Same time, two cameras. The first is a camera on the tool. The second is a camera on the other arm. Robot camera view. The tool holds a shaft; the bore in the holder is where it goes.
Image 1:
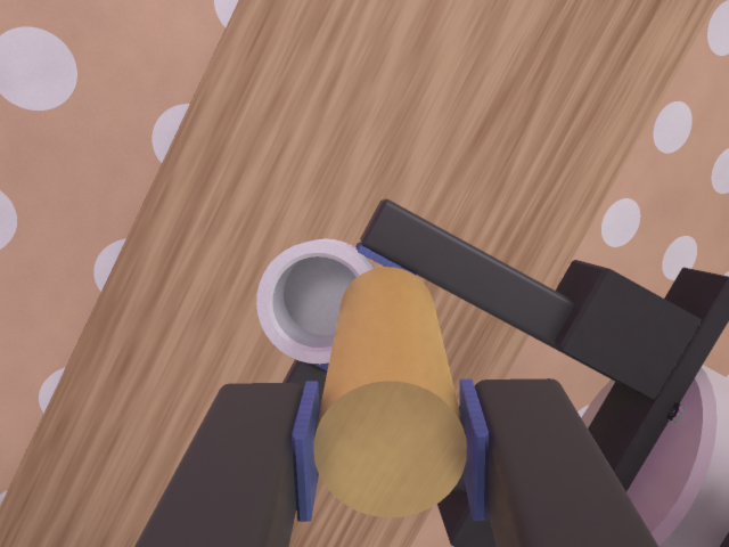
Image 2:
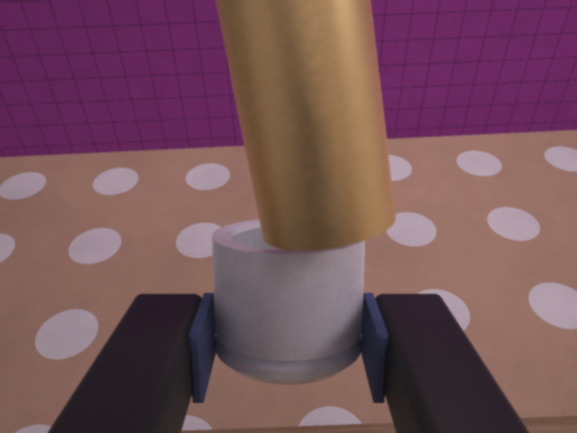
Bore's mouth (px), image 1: (317, 302)
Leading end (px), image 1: (387, 312)
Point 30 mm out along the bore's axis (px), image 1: (301, 321)
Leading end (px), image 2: (328, 224)
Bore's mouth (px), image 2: (288, 233)
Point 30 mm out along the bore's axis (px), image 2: (288, 72)
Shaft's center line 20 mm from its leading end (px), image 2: (308, 100)
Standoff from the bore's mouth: 5.1 mm
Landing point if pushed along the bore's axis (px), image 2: (327, 255)
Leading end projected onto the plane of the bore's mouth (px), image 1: (387, 309)
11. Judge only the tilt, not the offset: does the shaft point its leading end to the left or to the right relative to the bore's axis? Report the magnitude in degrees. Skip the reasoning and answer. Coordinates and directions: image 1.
0°
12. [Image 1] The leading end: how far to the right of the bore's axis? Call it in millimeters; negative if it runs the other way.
16.4
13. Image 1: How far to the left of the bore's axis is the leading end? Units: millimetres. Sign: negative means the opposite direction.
-16.4
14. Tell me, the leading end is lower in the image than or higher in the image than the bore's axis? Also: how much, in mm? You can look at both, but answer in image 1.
1.5 mm lower
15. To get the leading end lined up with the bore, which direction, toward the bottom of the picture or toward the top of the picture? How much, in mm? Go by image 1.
1.5 mm up
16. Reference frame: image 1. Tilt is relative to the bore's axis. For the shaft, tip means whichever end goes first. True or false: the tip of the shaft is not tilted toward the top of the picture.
False
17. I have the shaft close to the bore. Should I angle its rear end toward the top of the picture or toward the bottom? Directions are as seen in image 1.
Top
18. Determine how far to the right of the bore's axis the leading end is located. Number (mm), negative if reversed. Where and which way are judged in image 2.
7.0
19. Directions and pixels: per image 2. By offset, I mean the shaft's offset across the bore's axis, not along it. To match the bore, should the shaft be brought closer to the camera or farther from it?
Farther
